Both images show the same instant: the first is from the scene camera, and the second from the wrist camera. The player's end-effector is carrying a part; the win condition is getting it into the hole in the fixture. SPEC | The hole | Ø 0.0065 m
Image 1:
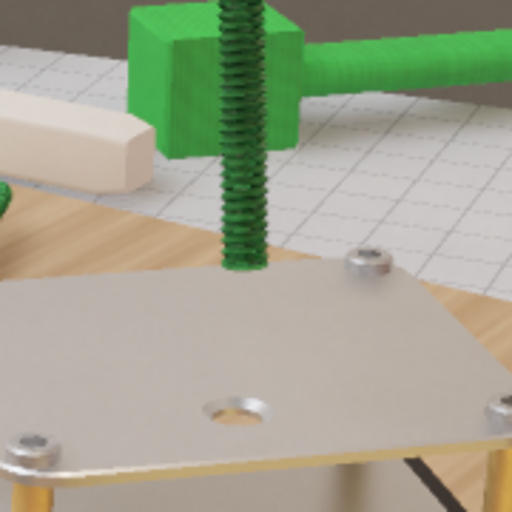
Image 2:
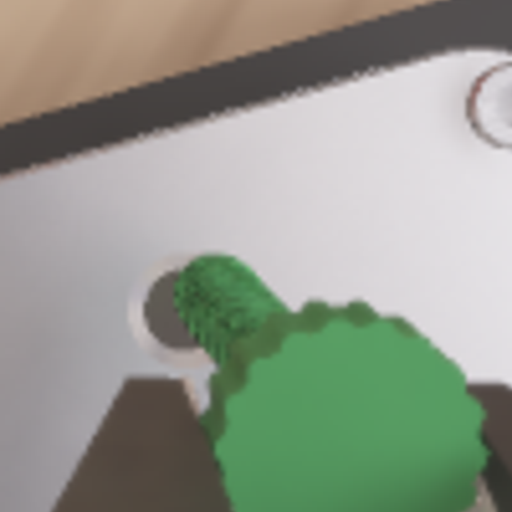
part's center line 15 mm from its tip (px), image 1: x=243, y=139
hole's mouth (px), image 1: x=237, y=411
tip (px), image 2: x=214, y=292
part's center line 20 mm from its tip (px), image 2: x=266, y=353
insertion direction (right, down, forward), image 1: [-0.02, 0.86, 0.51]
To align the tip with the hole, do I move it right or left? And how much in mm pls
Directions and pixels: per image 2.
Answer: 0.2 mm left
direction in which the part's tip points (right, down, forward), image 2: [-0.01, -0.17, 0.99]
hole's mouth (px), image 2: x=186, y=310
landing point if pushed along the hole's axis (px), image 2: x=188, y=281
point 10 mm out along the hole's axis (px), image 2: x=198, y=317
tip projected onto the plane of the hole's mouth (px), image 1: x=236, y=418
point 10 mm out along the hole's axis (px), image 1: x=241, y=335
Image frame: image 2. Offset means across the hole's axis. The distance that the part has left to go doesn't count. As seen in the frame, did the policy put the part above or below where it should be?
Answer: Above
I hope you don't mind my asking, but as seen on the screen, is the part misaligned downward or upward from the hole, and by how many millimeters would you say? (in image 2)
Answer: Upward, 2.2 mm
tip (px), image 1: x=245, y=266
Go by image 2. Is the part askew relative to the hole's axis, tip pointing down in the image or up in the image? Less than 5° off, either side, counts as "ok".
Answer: up
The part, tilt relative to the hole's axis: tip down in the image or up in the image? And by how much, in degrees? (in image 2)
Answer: 8.4° up
